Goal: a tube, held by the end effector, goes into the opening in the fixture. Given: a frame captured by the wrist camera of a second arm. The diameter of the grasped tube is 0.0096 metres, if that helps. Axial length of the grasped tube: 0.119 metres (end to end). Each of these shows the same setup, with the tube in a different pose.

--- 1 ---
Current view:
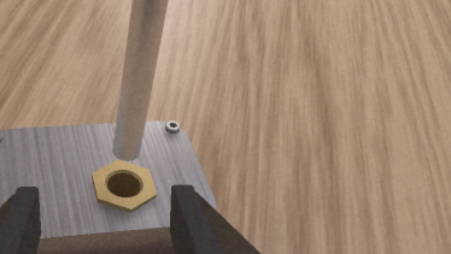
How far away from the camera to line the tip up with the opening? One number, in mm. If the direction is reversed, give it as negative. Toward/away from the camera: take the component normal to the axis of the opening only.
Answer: 0

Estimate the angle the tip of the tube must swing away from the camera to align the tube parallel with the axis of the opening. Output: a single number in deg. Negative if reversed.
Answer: 0

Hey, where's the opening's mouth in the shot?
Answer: (124, 183)

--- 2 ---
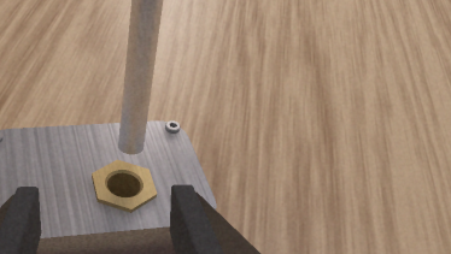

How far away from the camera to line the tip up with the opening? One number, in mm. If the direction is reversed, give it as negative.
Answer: -13

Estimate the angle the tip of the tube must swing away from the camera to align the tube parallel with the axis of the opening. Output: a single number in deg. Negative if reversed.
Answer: 6

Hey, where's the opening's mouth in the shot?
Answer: (124, 183)

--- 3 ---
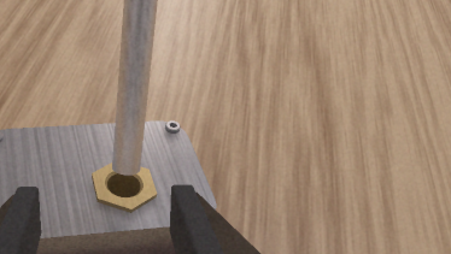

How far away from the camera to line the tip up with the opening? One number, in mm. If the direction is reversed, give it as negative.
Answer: 7

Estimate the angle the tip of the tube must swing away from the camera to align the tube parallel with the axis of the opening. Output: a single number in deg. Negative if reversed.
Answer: 17

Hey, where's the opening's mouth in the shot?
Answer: (124, 183)

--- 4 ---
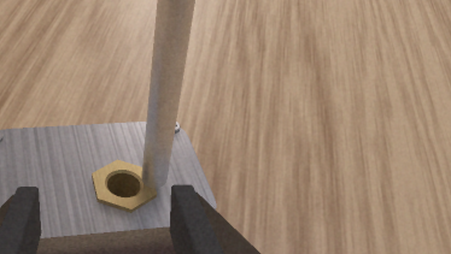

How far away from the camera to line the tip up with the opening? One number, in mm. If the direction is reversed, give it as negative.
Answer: -5

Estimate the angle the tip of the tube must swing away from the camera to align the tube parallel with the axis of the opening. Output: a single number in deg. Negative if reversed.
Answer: -8

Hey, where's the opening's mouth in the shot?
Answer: (124, 183)

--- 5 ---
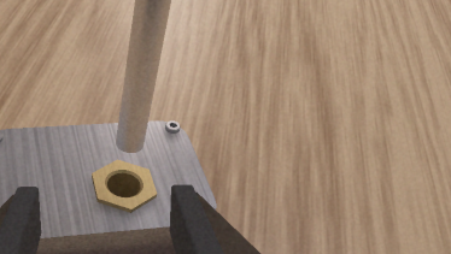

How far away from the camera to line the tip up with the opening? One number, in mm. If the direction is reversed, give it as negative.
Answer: 0

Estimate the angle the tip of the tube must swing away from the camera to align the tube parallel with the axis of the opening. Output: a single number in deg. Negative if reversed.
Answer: 0

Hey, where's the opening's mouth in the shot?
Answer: (124, 183)

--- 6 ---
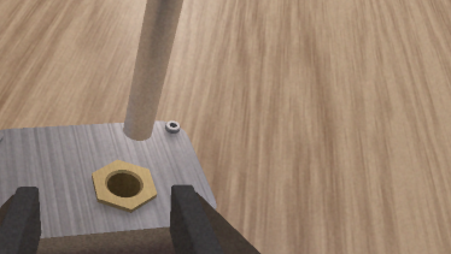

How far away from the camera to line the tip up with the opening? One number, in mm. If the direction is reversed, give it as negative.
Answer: 1

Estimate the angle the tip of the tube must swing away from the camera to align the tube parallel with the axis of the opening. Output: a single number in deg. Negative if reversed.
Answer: 1

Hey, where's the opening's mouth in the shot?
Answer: (124, 183)

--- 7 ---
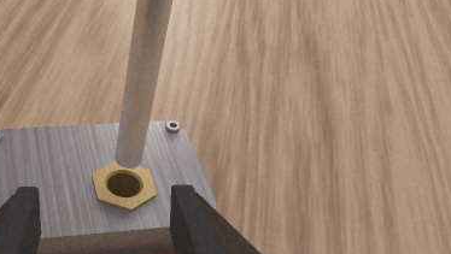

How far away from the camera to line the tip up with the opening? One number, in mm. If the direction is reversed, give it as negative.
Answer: 0

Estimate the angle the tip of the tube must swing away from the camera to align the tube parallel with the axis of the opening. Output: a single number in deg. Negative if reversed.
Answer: 0

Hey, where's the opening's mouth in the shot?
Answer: (124, 183)

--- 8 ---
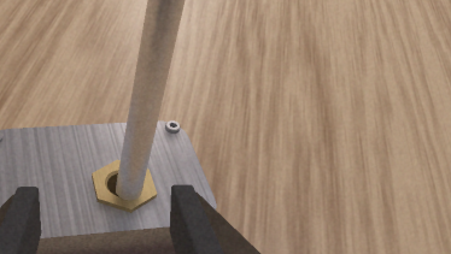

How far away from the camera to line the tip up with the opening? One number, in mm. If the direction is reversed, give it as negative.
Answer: 4

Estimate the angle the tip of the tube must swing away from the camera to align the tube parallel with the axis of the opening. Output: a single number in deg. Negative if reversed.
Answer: 1

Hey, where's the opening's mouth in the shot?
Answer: (124, 183)
